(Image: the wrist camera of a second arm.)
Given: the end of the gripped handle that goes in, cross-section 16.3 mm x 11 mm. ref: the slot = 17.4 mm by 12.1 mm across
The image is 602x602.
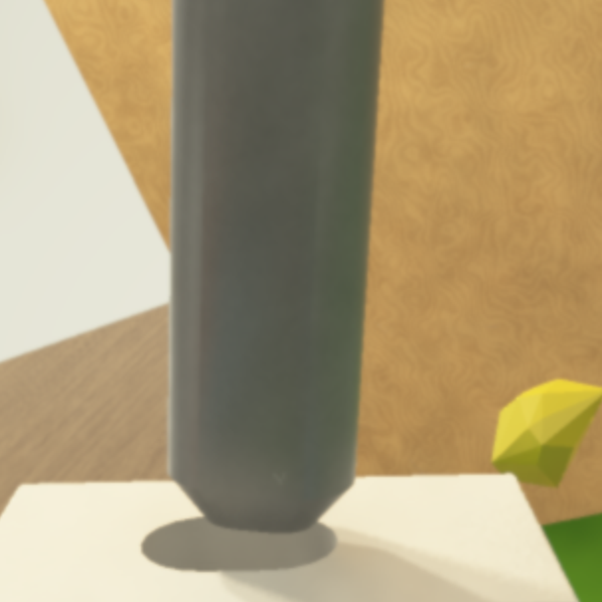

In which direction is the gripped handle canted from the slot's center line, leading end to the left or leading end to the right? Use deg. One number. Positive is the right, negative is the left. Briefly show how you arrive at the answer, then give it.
Leading end at [260, 517]
30 mm back along its center line: [272, 168]
If it were straight, that would be at [248, 168]
The difference has a component of 24.4 px to the right
At about 12.56 px/mm, that's 24.4 / 12.56 = 1.9 mm
Its tail end leans asin(1.9 / 30) = 4° that way, so its leading end points to the left
=> -4

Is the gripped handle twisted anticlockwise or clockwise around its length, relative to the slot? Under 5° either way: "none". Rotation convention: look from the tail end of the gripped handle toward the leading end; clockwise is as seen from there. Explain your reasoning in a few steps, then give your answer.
Across its leading end, its midline runs from [205, 512] to [315, 522]
Matched to the slot, that would run from [204, 515] to [315, 519]
So it's rolled about 9° clockwise
=> Clockwise

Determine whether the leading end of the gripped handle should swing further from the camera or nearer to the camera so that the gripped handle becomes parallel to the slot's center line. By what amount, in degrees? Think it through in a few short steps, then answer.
If it were straight, the gripped handle would be seen about 67° from end-on
It's seen about 68° from end-on
Its tail end leans 68 - 67 = 1° further from the camera, so its leading end points nearer to the camera
=> 1° further

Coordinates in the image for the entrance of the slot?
[239, 541]

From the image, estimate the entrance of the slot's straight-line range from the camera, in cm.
10.3 cm

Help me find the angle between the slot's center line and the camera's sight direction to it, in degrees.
66

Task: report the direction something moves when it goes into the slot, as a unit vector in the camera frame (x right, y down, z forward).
[0.01, 0.95, 0.32]

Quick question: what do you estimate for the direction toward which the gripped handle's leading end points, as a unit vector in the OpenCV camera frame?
[-0.05, 0.95, 0.30]

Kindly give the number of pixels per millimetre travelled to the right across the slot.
11.4

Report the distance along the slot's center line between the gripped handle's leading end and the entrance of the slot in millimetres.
2.2 mm

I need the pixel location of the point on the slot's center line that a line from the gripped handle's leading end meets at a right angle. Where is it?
[238, 518]
